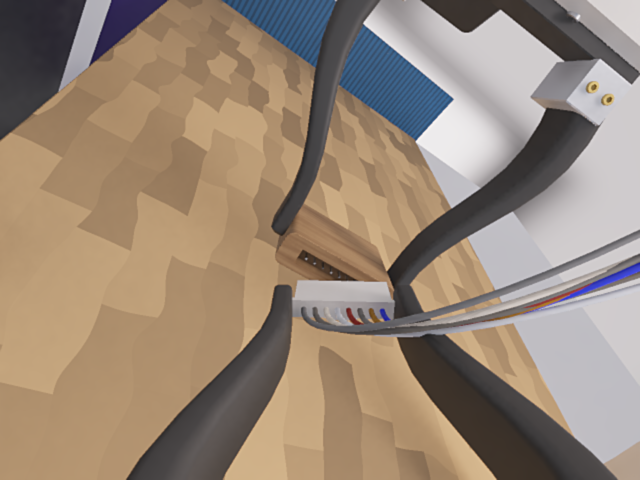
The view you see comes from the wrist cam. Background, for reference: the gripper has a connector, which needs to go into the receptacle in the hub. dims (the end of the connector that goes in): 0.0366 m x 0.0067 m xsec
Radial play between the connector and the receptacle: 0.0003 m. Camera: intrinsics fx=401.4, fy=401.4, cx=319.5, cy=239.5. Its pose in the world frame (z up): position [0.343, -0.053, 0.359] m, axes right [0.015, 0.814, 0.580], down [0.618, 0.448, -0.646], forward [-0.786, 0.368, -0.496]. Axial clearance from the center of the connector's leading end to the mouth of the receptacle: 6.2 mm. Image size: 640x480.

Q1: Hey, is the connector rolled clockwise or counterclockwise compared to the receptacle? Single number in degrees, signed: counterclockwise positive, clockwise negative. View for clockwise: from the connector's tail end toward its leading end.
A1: 31

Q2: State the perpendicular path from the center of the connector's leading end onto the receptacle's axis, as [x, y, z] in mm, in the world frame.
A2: [-0.6, -3.1, 0.4]

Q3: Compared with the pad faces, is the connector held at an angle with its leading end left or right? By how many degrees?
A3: Right, 2°

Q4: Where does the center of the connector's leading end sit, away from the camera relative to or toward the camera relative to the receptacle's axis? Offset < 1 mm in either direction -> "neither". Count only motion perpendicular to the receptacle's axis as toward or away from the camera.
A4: Away

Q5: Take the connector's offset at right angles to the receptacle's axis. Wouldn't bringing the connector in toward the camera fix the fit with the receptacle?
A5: Yes

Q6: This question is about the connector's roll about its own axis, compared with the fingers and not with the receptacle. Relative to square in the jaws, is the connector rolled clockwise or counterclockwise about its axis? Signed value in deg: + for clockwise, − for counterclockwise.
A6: 0

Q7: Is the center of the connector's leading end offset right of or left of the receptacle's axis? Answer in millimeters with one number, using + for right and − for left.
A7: 2

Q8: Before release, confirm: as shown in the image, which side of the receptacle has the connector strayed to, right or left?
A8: Right

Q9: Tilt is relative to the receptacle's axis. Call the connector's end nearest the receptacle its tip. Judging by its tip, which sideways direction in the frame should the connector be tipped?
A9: Left

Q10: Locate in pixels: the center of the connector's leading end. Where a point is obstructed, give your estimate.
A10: (341, 288)

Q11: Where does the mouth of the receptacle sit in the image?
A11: (335, 276)

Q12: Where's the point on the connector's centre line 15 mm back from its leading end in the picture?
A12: (342, 305)

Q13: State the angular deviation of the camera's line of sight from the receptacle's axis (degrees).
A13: 27°

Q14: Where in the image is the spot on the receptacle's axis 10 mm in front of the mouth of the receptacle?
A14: (336, 287)

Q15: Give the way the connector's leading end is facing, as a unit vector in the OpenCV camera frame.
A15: [0.03, -0.33, 0.94]

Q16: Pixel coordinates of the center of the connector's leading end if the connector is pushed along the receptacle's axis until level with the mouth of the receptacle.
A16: (340, 281)
